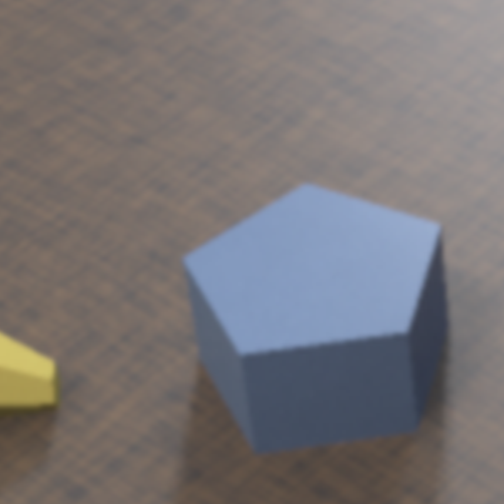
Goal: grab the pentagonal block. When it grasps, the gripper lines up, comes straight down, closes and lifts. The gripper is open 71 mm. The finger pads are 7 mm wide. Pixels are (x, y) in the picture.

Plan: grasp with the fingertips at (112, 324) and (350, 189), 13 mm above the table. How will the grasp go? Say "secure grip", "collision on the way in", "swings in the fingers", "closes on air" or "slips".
closes on air
